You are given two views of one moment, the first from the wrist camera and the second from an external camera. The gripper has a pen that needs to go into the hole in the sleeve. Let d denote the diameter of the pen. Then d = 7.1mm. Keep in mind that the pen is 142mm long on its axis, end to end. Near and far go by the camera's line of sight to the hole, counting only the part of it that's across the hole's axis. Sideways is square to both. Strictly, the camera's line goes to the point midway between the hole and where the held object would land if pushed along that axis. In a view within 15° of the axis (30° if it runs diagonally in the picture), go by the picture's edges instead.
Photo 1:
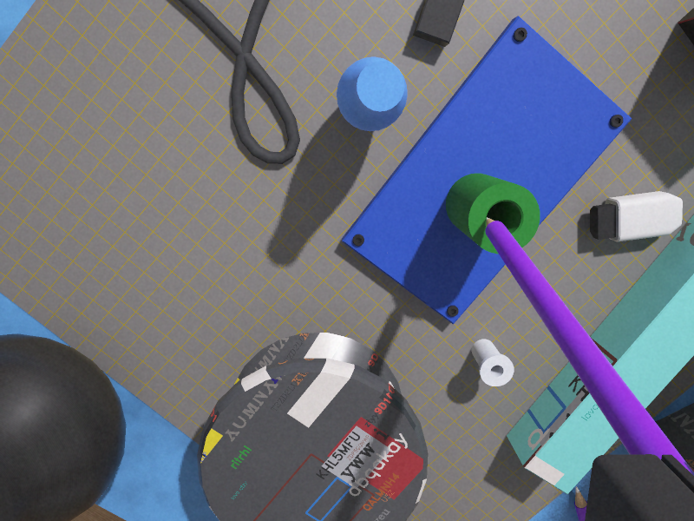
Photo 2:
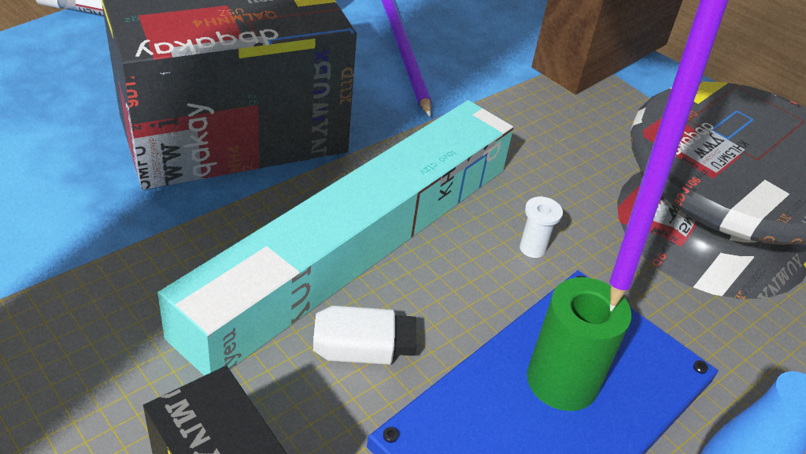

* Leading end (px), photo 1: (487, 218)
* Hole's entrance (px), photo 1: (504, 219)
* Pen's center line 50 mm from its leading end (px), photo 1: (531, 281)
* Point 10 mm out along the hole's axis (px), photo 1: (512, 223)
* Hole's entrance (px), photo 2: (591, 307)
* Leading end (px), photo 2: (611, 310)
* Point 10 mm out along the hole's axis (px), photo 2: (599, 287)
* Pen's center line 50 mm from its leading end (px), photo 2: (653, 183)
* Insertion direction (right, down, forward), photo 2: [-0.10, 0.72, 0.69]
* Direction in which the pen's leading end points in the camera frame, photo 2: [-0.13, 0.84, 0.53]
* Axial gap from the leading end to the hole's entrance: 0.2 mm
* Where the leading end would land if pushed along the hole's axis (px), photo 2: (610, 310)
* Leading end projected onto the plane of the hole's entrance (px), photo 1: (486, 218)

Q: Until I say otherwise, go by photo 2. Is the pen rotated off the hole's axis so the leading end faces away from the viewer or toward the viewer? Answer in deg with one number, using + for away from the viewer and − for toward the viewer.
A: -11

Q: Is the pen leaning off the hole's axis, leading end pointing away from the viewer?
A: No

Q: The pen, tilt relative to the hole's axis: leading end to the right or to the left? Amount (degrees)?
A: Right, 3°

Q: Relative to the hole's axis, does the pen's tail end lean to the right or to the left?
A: Left

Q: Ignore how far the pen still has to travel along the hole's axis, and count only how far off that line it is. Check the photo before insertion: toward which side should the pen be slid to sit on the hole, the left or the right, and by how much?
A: The left, 6.4 mm

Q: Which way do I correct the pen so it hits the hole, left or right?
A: left
